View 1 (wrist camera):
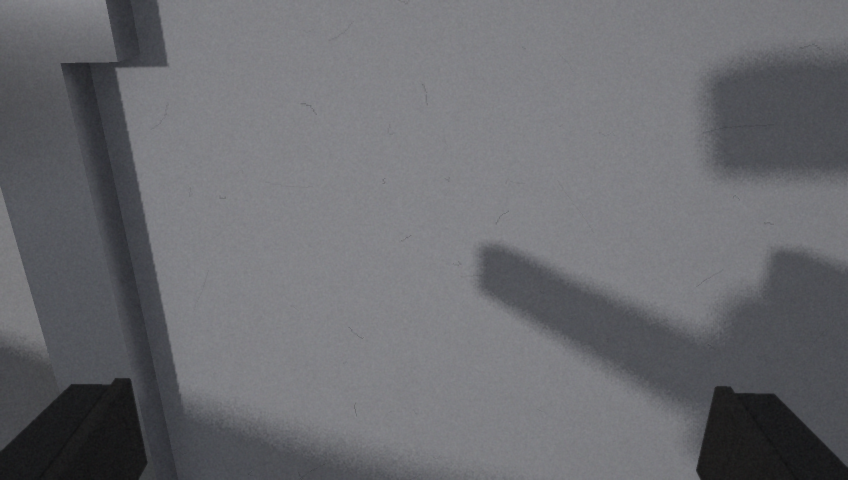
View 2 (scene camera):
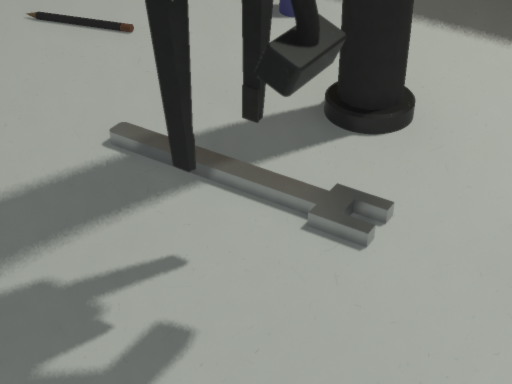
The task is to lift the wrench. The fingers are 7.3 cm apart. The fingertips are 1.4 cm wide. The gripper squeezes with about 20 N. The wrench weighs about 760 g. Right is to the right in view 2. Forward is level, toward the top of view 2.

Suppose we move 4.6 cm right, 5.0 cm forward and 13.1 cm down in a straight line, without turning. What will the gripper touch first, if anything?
The wrench
